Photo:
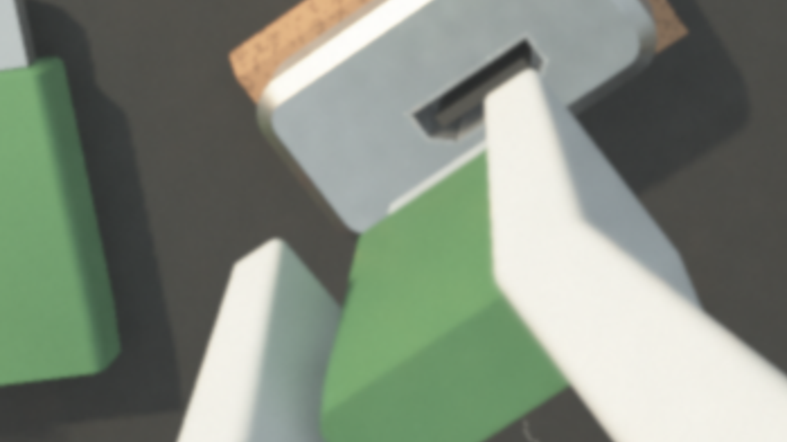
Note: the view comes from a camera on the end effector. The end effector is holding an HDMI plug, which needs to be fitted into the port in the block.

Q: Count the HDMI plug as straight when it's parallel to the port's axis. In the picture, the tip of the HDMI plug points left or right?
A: left
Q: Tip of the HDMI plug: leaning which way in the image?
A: Left
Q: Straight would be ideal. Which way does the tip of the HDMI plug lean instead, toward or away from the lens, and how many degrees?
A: Away from the lens, 2°
